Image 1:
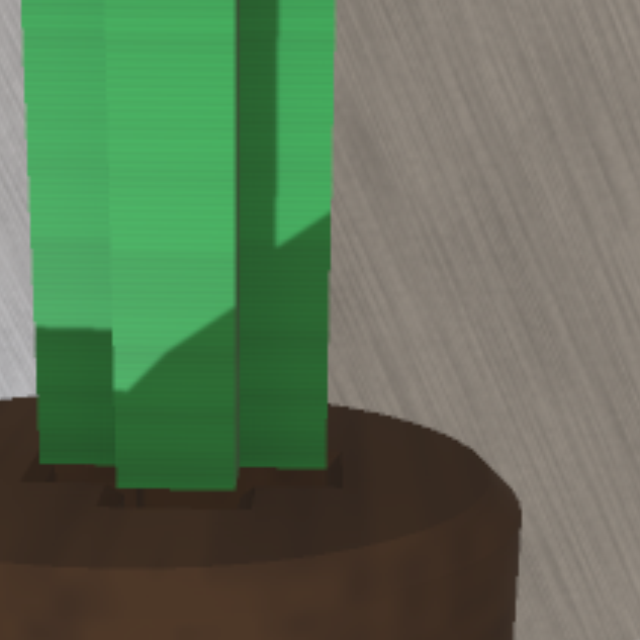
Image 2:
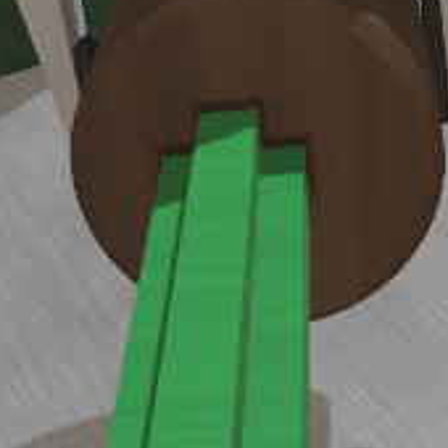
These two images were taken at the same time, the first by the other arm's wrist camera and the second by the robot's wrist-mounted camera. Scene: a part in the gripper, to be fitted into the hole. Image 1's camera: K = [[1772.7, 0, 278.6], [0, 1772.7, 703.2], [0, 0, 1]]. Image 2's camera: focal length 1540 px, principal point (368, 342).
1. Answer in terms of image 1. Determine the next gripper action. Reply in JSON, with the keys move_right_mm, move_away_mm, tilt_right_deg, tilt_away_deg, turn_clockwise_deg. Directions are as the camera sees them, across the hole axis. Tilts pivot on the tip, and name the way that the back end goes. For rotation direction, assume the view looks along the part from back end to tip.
{"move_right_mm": 0.0, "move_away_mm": -0.1, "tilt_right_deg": 0, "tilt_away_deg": 0, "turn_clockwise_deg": 0}
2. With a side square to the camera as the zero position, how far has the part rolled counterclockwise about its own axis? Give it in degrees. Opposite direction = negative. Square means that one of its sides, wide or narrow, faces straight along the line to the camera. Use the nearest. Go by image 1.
-4
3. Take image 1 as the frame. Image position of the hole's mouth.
(186, 465)
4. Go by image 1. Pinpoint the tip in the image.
(186, 452)
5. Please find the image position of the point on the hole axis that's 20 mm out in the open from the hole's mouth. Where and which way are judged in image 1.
(183, 134)
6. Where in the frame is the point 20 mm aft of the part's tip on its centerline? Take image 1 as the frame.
(183, 119)
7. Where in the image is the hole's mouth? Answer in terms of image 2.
(237, 172)
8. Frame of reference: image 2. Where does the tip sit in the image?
(236, 176)
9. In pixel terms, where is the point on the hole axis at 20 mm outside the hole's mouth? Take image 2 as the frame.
(230, 245)
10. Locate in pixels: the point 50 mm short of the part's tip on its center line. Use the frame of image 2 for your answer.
(216, 389)
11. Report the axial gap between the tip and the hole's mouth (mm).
1 mm
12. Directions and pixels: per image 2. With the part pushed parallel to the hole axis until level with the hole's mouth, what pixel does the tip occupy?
(237, 173)
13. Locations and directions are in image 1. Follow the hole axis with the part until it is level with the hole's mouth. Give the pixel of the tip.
(186, 465)
